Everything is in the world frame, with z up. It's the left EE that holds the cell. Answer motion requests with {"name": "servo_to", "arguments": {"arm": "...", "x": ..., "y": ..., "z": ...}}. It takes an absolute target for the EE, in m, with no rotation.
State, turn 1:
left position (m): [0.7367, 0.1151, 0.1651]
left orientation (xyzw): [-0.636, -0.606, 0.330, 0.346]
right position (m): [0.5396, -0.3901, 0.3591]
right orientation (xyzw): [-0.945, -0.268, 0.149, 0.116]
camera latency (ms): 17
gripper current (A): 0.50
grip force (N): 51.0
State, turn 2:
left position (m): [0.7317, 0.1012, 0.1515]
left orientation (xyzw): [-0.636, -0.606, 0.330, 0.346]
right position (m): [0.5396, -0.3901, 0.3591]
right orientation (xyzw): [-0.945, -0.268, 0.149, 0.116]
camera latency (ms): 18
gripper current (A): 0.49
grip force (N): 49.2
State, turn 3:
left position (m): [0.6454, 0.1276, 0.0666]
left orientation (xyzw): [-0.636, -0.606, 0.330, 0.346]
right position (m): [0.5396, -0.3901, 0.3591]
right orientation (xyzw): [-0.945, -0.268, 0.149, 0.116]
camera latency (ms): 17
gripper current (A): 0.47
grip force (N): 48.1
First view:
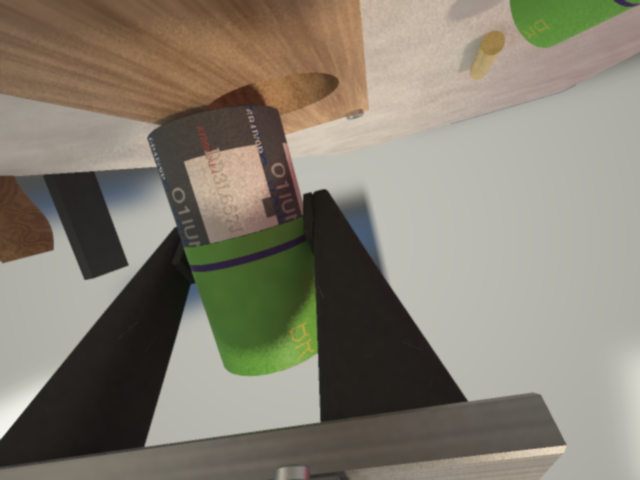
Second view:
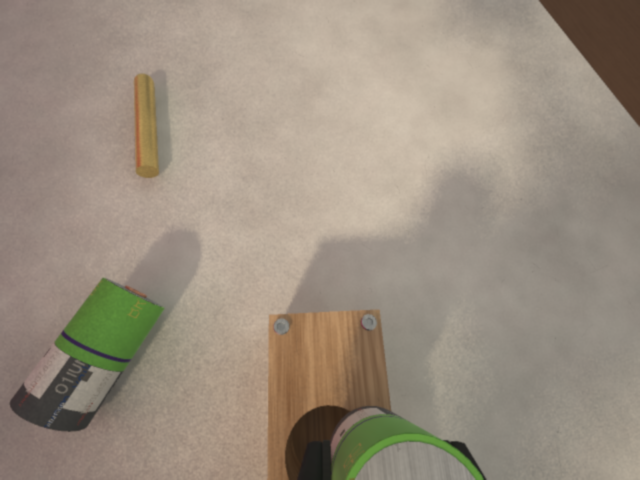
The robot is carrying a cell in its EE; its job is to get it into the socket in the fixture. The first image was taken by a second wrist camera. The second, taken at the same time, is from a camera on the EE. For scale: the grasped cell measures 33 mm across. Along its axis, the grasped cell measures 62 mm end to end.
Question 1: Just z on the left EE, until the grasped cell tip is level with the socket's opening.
{"name": "servo_to", "arguments": {"arm": "left", "x": 0.6454, "y": 0.1276, "z": 0.0650}}

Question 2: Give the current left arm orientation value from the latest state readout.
[-0.636, -0.606, 0.330, 0.346]
